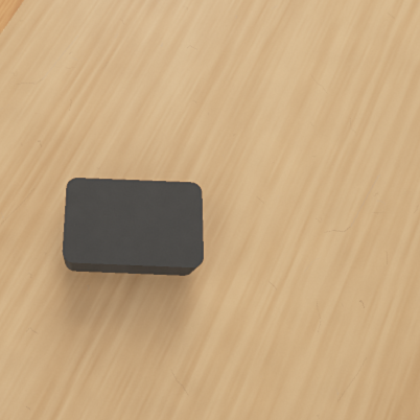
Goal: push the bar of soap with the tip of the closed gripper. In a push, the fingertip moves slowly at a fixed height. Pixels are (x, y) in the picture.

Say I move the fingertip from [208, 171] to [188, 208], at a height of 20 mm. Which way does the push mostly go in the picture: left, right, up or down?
down

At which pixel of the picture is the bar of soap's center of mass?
[131, 227]

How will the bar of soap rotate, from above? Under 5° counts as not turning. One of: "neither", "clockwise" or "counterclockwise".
clockwise
